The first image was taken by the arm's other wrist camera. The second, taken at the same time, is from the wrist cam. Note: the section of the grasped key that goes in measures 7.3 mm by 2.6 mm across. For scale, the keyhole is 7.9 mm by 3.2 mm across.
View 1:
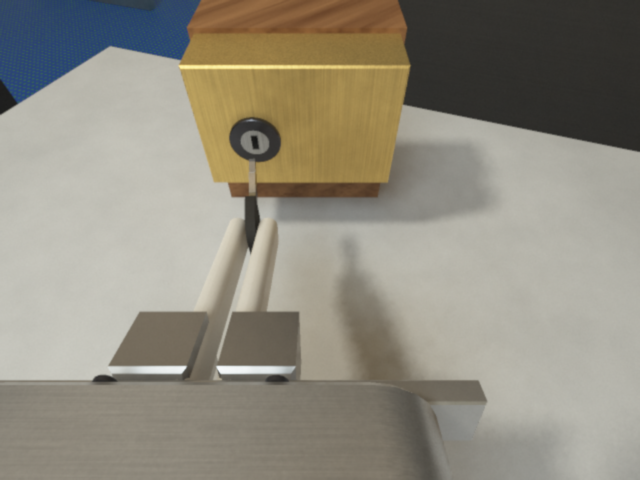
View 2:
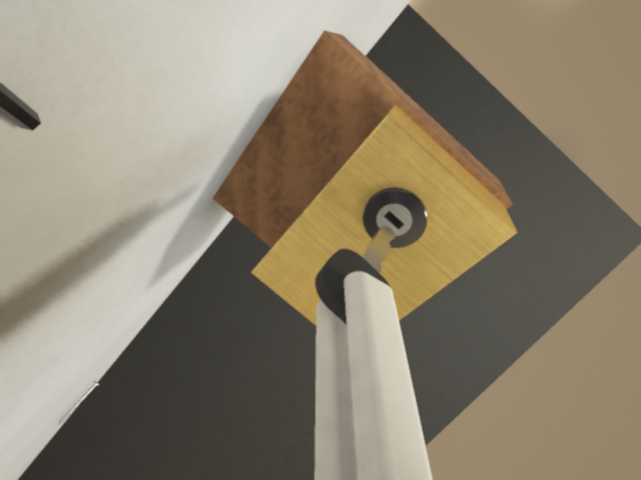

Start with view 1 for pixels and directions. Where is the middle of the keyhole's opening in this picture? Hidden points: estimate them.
[255, 142]
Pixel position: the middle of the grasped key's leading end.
[252, 160]
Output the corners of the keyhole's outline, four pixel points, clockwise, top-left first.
[250, 135], [257, 135], [259, 149], [252, 149]
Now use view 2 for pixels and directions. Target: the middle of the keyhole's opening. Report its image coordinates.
[394, 220]
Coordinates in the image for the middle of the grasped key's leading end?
[389, 231]
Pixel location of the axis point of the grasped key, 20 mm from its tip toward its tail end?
[373, 259]
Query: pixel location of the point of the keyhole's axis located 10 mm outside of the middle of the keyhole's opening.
[391, 230]
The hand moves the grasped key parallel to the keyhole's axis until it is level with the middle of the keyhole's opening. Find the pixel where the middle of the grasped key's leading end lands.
[392, 218]
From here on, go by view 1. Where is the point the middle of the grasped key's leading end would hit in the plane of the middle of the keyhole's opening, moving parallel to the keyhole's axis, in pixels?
[255, 144]
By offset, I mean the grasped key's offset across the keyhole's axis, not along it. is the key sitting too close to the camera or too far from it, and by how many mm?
too far from the camera, 1 mm
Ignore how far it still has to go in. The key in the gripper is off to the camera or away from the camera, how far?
Away from the camera, 1 mm.
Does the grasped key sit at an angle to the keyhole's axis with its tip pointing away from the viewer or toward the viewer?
Toward
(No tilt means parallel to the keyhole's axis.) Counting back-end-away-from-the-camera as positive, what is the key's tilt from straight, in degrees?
3 degrees
